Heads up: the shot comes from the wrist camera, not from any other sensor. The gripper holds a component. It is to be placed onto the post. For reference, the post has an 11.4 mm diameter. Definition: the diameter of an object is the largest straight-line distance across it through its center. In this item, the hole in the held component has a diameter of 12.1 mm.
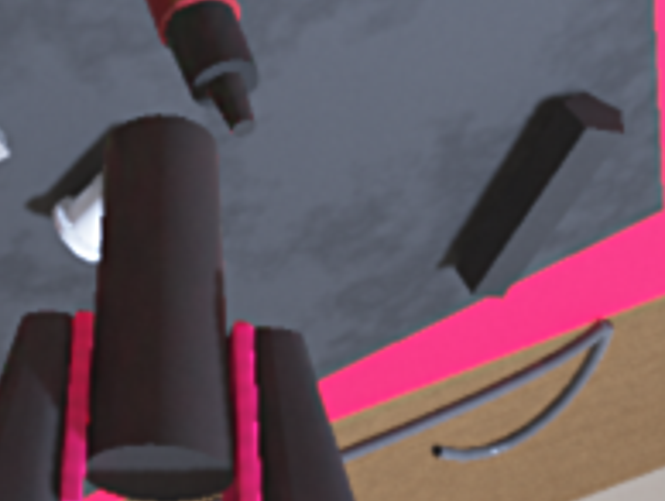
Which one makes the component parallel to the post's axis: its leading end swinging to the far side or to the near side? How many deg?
7° to the near side
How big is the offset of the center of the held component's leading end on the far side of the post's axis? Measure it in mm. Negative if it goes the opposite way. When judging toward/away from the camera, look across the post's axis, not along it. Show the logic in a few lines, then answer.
Leading end at [161, 150], post at [243, 128]
Gap along the axis ≈ 3.0 mm
Pushed straight on, it lands at [155, 132]
Its miss has a component of 27.1 px to the near side
Scale that way ≈ 4.34 px/mm
Offset = 27.1 / 4.34 = 6.2 mm
=> -6.2
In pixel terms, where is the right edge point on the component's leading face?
[216, 141]
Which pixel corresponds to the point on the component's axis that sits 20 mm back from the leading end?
[159, 285]
